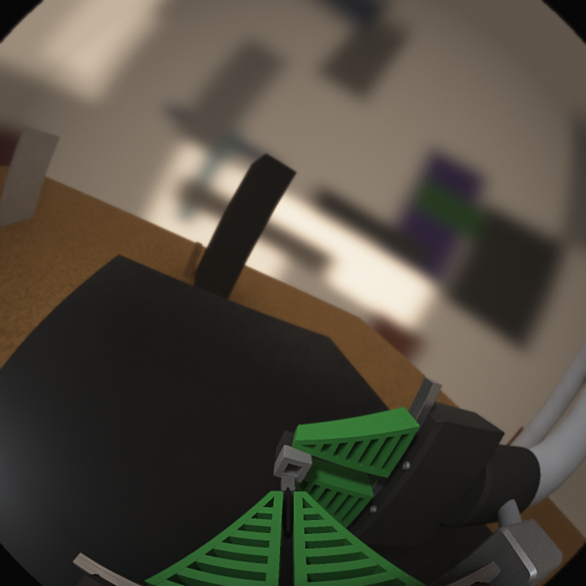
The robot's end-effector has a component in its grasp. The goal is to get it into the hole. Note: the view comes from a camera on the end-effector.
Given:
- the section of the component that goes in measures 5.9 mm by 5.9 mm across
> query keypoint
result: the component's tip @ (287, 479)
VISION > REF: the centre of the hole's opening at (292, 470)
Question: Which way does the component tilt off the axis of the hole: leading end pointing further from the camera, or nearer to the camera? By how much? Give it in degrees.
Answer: further, 3 degrees
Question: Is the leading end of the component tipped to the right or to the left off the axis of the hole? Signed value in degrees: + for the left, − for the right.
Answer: +1
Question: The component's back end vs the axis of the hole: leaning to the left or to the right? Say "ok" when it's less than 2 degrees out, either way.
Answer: ok
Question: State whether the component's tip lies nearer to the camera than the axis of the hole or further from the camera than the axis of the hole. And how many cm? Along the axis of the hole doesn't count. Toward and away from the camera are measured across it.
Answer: further, 0.51 cm
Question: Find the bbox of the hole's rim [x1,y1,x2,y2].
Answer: [283, 463, 302, 476]
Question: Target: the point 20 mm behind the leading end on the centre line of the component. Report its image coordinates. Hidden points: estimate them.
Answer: (287, 508)
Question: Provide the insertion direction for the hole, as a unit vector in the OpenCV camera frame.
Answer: [0.00, 0.01, 1.00]
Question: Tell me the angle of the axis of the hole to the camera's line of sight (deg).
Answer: 42 degrees
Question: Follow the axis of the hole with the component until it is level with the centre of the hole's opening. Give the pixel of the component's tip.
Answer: (287, 477)
